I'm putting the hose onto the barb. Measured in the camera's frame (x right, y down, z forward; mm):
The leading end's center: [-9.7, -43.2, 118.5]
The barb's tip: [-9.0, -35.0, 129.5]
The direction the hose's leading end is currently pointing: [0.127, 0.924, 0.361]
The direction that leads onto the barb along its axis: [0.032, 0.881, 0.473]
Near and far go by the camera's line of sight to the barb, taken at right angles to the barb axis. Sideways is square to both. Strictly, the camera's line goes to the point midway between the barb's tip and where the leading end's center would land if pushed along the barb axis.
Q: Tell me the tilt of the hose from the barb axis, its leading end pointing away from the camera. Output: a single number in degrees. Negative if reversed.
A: -7
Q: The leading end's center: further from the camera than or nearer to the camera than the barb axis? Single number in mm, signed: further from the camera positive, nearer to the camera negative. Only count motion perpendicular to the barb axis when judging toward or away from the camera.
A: -5.7
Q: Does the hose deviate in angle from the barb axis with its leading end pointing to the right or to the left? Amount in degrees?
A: 5 degrees right
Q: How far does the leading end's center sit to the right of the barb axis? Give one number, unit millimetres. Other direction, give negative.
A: -0.8
